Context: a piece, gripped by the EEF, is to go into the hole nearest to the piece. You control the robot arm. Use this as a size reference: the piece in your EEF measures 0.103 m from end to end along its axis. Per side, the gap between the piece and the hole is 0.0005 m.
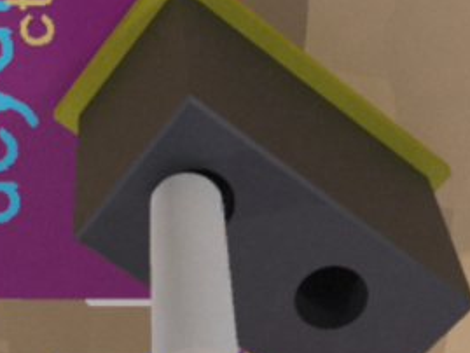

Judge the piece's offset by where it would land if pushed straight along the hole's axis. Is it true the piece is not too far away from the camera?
Yes

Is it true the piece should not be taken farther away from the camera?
No

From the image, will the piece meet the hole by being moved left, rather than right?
No

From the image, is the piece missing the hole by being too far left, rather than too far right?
Yes
